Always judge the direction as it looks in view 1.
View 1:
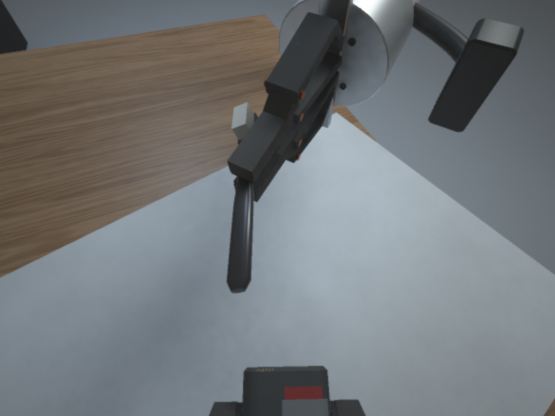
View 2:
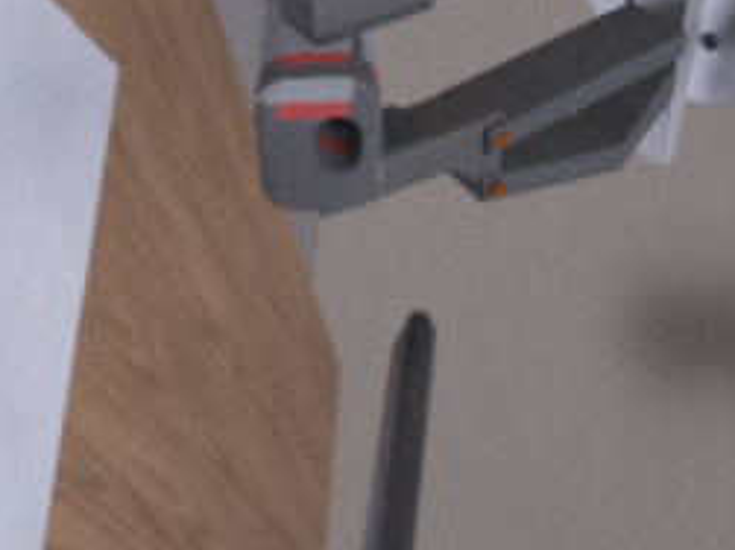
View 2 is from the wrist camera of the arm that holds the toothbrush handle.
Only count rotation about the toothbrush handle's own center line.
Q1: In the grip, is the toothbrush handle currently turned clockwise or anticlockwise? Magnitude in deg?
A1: 22° anticlockwise
